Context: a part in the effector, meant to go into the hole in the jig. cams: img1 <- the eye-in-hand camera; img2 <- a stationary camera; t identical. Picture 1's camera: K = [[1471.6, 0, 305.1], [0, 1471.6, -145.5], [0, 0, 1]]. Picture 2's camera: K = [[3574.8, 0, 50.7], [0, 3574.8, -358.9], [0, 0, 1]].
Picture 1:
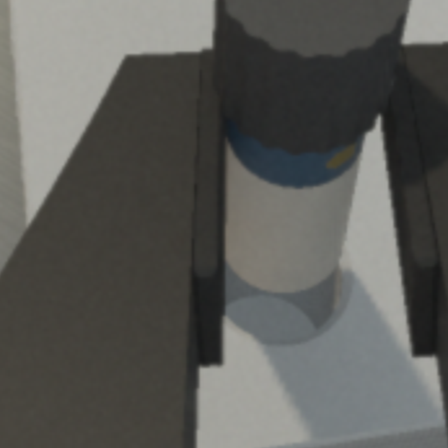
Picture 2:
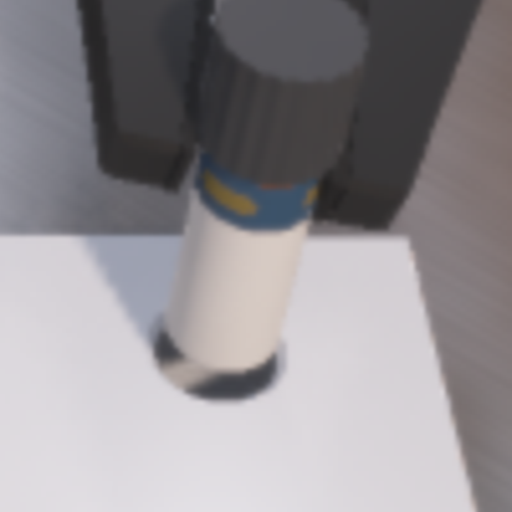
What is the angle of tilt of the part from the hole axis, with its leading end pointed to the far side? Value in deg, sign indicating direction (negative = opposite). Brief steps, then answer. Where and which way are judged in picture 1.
If it were straight, the part would be seen about 28° from end-on
It's seen about 28° from end-on
Its tail end leans 28 - 28 = 0°
=> 0
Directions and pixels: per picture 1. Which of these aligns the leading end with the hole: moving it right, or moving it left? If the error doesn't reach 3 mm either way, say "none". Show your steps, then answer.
Leading end at [281, 239], hole at [278, 273]
Gap along the axis ≈ 4.0 mm
Pushed straight in, it lands at [277, 258]
Its miss has a component of 2.9 px left
Scale that way ≈ 10.21 px/mm
Offset = 2.9 / 10.21 = 0.3 mm
=> none
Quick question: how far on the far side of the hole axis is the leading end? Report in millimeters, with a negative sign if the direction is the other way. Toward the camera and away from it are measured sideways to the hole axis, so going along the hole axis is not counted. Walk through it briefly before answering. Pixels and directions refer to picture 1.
Picture 1: leading end at [281, 239], hole at [278, 273]
Picture 2: leading end at [221, 332], hole at [217, 349]
Let g be the gap along the axis, d the offset away from picture 1's camera, and s the offset to the right in picture 1
s ≈ -0.3 mm
In picture 1 it looks 3.2 mm out along the axis: 0.46 g + 0.89 d = 3.2
In picture 2 it looks 1.7 mm out along the axis: 0.7 g - 0.71 d + 0.07 s = 1.7
Solving: g = 4.0 mm, d = 1.5 mm
=> 1.5
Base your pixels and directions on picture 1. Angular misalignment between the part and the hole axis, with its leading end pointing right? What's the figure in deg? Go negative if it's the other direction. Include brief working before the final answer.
Leading end at [281, 239]
30 mm back along its center line: [303, 62]
If it were straight, that would be at [317, 62]
The difference has a component of 12.8 px left
At about 12.29 px/mm, that's 12.8 / 12.29 = 1.0 mm
Its tail end leans asin(1.0 / 30) = 2° that way, so its leading end points right
=> 2
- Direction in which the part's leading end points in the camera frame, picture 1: [-0.07, 0.67, 0.74]
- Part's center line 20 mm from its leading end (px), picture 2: [254, 192]
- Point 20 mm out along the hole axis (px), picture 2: [242, 210]
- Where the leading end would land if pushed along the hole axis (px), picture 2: [216, 360]
